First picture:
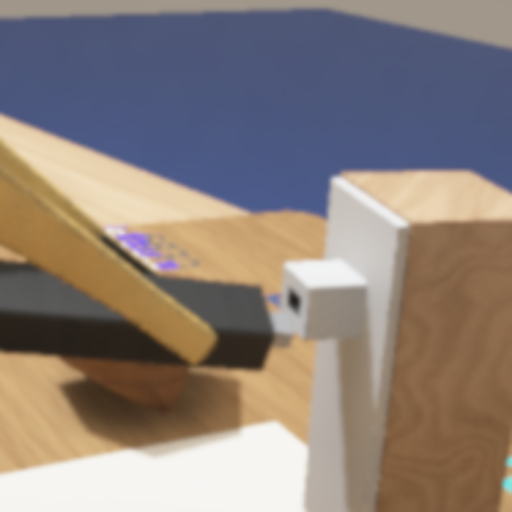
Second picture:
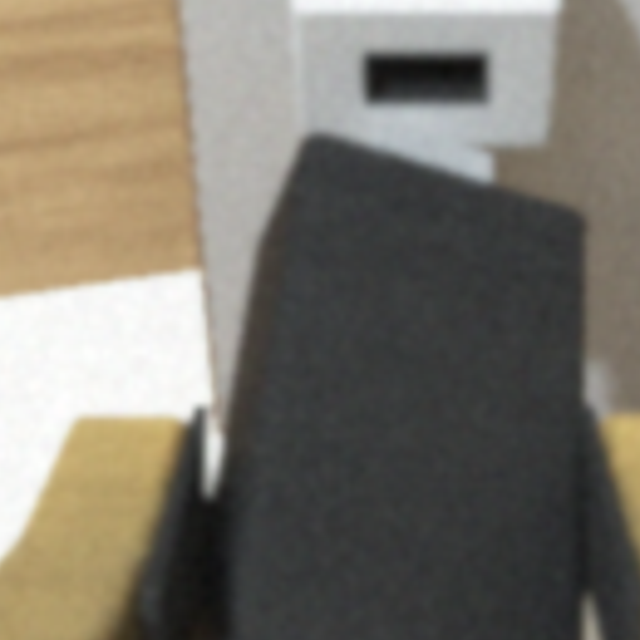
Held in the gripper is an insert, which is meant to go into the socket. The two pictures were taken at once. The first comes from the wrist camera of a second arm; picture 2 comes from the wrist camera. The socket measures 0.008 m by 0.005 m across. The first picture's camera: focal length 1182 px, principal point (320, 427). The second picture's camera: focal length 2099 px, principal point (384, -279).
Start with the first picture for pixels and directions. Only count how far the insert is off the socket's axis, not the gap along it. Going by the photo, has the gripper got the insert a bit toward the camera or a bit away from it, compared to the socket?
A bit away from the camera, 2.7 mm.
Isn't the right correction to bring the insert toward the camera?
Yes
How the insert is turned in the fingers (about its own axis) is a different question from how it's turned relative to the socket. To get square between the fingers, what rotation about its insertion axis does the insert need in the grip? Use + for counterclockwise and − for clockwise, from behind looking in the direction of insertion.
18.6°
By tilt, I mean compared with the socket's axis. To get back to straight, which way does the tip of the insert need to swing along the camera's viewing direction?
Away from the camera
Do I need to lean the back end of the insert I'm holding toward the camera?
Yes.
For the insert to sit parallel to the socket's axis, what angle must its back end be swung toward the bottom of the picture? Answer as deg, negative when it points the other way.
8.4
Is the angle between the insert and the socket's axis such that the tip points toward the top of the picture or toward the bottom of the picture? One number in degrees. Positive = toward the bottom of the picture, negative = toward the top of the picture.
8.4
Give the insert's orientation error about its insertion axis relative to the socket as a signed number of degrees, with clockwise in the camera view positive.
18.3°
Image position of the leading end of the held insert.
(288, 330)
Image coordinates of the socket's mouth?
(294, 301)
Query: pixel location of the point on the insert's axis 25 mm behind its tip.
(183, 321)
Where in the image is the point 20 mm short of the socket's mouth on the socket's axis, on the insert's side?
(210, 306)
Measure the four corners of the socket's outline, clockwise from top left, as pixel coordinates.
(288, 285), (301, 297), (299, 318), (287, 305)
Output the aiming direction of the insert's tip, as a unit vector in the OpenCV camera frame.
[0.93, 0.05, 0.36]
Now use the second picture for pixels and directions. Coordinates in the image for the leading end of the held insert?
(426, 160)
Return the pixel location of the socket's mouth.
(426, 78)
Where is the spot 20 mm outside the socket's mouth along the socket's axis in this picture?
(430, 352)
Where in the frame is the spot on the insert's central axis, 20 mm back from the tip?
(402, 408)
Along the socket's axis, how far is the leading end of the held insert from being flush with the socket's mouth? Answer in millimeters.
0.8 mm
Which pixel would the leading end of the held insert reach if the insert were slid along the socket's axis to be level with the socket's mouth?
(426, 151)
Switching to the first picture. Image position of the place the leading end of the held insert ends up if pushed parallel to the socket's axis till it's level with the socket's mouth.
(291, 330)
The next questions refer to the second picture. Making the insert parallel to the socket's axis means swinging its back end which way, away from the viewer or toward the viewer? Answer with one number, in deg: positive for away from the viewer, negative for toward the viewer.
7.3
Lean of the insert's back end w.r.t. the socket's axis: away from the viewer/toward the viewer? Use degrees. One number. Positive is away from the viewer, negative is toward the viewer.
-7.3
